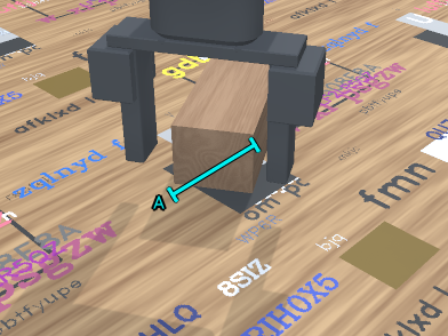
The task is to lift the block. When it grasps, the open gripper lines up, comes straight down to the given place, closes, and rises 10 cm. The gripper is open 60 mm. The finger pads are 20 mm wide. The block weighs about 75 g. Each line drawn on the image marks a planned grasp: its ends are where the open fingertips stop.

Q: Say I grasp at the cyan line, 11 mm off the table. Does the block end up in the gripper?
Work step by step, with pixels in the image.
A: Open fingertips: (172, 194) and (254, 144)
Way in: a finger hits the block at (266, 100).
Answer: No
